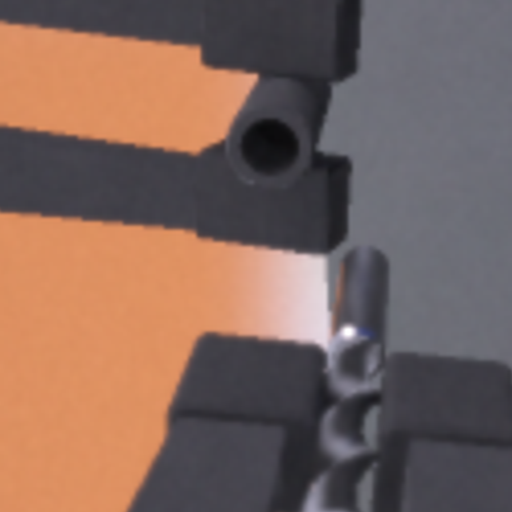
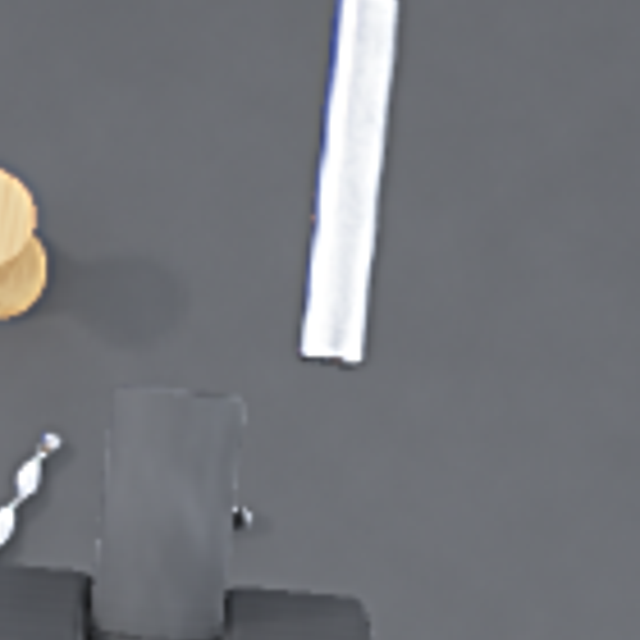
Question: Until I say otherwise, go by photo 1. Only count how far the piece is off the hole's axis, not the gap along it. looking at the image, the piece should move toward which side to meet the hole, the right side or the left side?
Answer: the left side

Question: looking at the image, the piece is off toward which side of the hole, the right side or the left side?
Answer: the right side

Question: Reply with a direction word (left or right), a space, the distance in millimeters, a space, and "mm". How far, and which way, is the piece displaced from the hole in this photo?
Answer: right 9.0 mm

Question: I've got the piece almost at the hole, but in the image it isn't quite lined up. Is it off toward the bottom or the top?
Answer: bottom
